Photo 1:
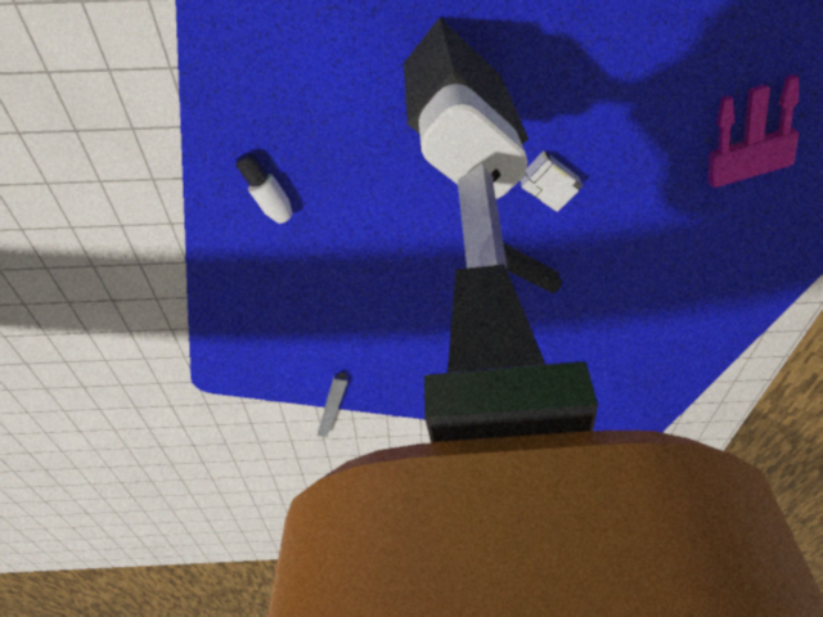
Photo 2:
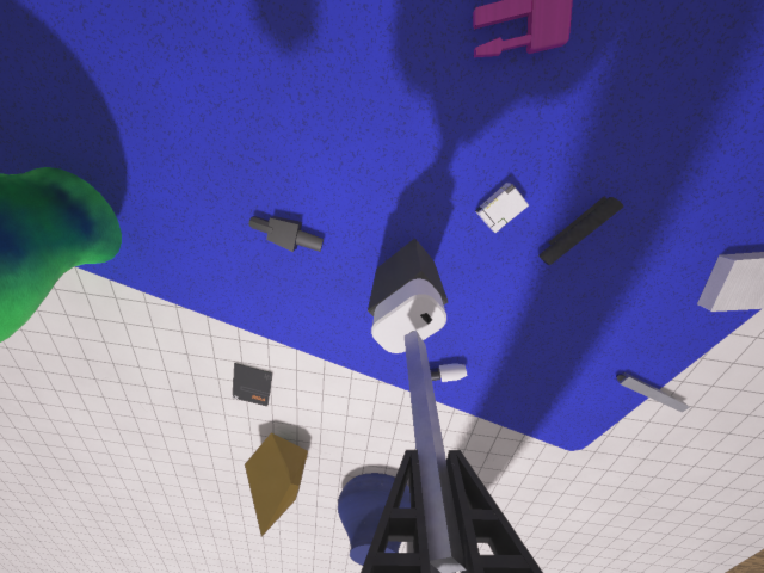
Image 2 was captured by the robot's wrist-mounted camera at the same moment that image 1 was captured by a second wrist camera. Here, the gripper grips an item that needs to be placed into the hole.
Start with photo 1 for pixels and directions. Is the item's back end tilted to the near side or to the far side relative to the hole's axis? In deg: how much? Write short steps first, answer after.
Leading end at [473, 169]
30 mm back along its center line: [481, 228]
If it were straight, that would be at [487, 224]
The difference has a component of 3.2 px to the far side
At about 3.06 px/mm, that's 3.2 / 3.06 = 1.0 mm
Its back end leans asin(1.0 / 30) = 2° that way, so its leading end points to the near side
Answer: far side, 2°
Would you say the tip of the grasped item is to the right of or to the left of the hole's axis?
left
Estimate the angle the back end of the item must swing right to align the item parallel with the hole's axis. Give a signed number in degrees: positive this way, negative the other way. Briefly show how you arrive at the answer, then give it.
Leading end at [473, 169]
30 mm back along its center line: [481, 228]
If it were straight, that would be at [487, 224]
The difference has a component of 6.7 px left
At about 3.78 px/mm, that's 6.7 / 3.78 = 1.8 mm
Its back end leans asin(1.8 / 30) = 3° that way, so its leading end points right
Answer: 3
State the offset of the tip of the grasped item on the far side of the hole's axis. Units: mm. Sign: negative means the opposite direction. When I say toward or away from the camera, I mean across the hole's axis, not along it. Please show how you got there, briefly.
Photo 1: leading end at [473, 169], hole at [492, 177]
Photo 2: leading end at [413, 332], hole at [426, 318]
Let g be the gap along the axis, d the offset away from photo 1's camera, and s the offset to the right in photo 1
s ≈ -5.0 mm
In photo 1 it looks -4.3 mm out along the axis: 0.51 g + 0.86 d + 0.02 s = -4.3
In photo 2 it looks -6.8 mm across the axis (right is positive): 1.0 d + 0.05 s = -6.8
Solving: g = 2.8 mm, d = -6.6 mm
Answer: -6.6
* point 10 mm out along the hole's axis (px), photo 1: [497, 194]
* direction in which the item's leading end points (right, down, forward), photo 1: [0.01, -0.72, 0.69]
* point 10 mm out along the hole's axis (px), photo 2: [429, 331]
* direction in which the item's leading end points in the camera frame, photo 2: [0.01, -0.48, 0.88]
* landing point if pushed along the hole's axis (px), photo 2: [413, 329]
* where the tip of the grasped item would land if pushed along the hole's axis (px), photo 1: [472, 164]
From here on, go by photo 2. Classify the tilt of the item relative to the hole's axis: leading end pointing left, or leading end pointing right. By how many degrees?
left, 2°
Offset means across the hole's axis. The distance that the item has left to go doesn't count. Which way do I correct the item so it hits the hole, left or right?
right
